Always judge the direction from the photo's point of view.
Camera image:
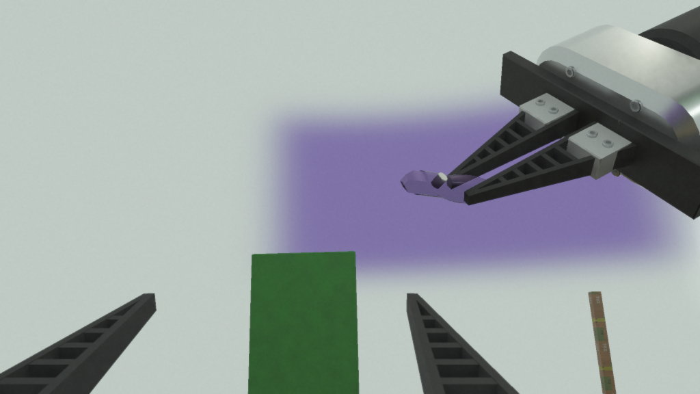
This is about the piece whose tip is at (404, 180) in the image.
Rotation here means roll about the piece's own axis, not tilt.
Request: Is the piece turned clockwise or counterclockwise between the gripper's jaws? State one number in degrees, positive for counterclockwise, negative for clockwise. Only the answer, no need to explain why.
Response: -16
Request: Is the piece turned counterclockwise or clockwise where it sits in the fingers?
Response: clockwise
